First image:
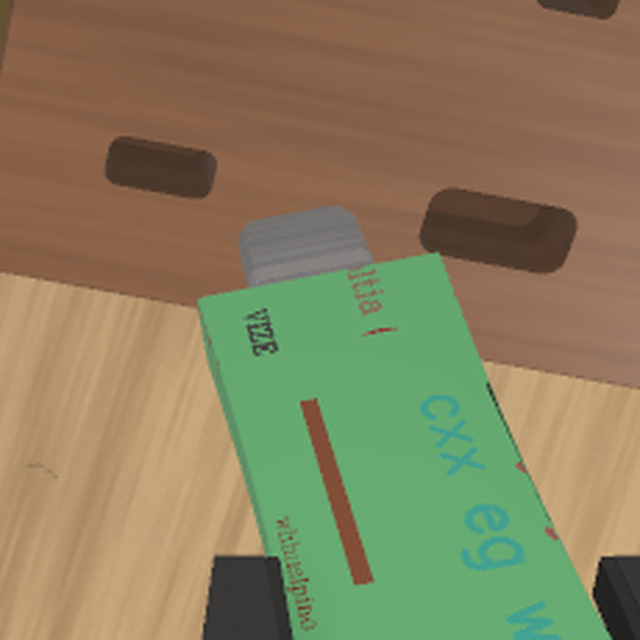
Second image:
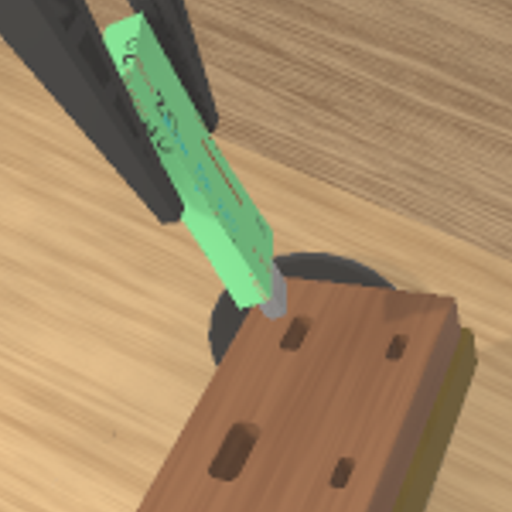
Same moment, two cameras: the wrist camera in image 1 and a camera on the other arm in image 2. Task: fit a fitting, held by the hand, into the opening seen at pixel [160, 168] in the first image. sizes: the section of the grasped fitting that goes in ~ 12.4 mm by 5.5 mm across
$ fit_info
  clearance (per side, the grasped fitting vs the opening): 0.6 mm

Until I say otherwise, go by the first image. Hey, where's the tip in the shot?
[294, 231]
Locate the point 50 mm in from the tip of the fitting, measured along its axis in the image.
[423, 602]
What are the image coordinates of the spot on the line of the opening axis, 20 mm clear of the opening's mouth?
[164, 242]
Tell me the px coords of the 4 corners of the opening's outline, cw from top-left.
[112, 133], [220, 153], [208, 202], [101, 182]
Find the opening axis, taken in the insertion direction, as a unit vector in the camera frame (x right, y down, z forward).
[0.03, -0.40, 0.92]
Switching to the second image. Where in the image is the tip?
[278, 302]
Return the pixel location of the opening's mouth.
[296, 332]
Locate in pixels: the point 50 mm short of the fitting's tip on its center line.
[185, 160]
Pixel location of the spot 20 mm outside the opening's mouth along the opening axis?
[278, 283]
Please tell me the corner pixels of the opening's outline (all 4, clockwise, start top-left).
[294, 314], [315, 317], [297, 351], [277, 348]
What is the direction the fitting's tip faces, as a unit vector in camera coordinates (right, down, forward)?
[0.37, 0.53, 0.77]
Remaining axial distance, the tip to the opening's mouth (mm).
26.3 mm
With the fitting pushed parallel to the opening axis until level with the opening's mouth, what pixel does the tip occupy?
[302, 368]
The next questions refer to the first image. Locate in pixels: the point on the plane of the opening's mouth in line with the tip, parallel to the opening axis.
[271, 133]
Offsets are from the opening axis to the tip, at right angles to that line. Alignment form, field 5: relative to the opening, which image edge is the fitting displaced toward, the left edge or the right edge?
Right edge
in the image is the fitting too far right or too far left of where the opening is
too far right
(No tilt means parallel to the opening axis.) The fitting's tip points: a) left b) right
a
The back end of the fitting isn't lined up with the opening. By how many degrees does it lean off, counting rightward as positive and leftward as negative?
+4°
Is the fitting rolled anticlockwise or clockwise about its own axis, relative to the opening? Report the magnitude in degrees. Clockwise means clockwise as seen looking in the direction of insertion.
anticlockwise, 22°
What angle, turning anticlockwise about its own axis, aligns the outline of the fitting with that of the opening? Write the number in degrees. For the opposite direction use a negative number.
-22
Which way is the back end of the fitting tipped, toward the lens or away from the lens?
Away from the lens
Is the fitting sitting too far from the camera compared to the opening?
No
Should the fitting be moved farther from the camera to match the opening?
Yes
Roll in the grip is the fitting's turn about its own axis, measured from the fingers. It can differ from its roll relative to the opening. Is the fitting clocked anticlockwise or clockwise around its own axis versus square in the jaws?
anticlockwise
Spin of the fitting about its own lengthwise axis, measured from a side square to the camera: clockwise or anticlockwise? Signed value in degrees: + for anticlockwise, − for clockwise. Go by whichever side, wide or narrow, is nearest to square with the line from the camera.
-9
